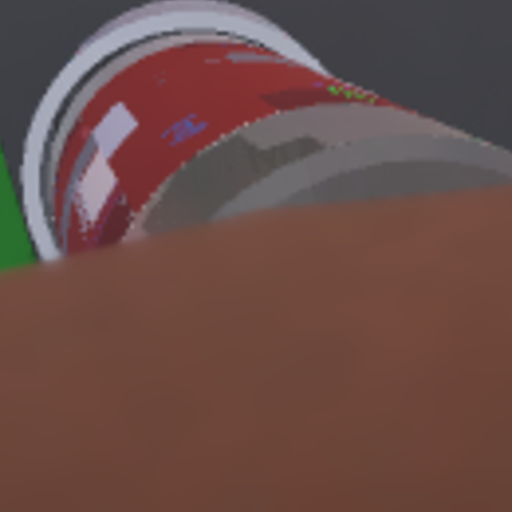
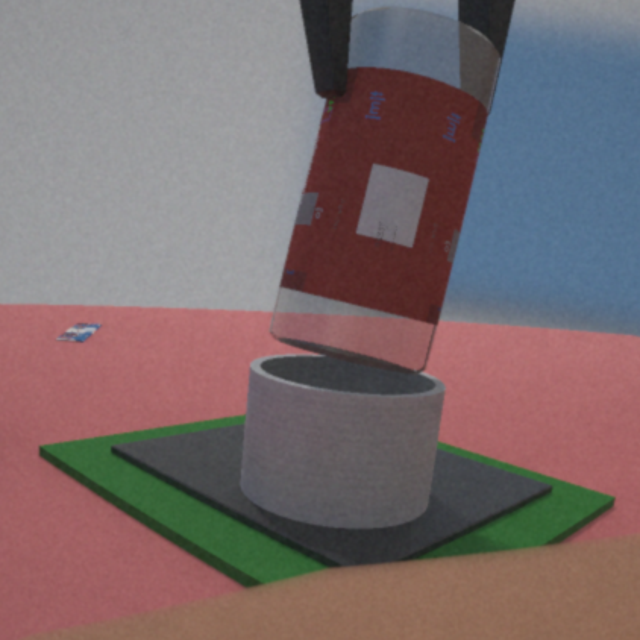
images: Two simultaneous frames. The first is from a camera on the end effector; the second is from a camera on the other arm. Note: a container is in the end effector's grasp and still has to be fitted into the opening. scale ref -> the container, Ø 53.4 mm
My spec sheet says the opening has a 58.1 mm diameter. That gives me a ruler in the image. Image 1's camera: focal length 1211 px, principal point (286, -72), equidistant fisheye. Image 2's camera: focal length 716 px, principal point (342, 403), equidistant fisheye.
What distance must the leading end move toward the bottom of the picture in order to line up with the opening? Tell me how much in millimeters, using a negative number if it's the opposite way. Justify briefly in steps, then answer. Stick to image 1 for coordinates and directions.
Leading end at (195, 178), opening at (195, 183)
Gap along the axis ≈ 5.7 mm
Pushed straight in, it lands at (194, 172)
Its miss has a component of 11.5 px toward the top of the picture
Scale that way ≈ 5.24 px/mm
Offset = 11.5 / 5.24 = 2.2 mm
=> +2.2
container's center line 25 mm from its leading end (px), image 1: (222, 209)
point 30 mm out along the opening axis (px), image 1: (199, 222)
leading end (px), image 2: (346, 355)
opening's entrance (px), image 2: (348, 373)
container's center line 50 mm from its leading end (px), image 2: (382, 207)
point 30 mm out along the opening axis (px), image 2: (358, 282)
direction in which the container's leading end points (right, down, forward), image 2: [-0.24, 0.96, 0.14]
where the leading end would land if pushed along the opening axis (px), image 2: (344, 371)
